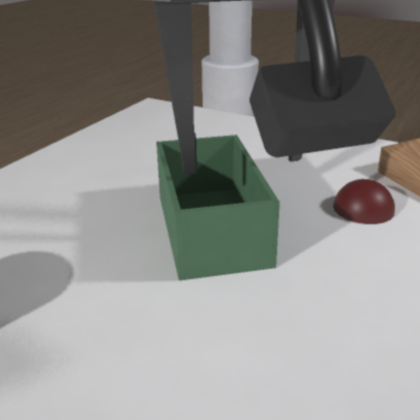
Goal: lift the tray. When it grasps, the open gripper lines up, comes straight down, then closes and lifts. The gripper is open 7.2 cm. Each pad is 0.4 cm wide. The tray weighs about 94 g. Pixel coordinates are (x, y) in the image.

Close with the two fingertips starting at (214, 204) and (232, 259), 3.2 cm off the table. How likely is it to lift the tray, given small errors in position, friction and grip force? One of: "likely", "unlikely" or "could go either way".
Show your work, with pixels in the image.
Way in: clear.
The fingers overlap it by 2.3 cm from their tips.
Width at the pads: 0.4 cm
Once gripped, the pads press on it head-on.
Weight: about 94 g
Center of mass: (211, 205), 6.0 cm horizontally from the middle of where it's gripped
The pads can hold that.
Answer: likely
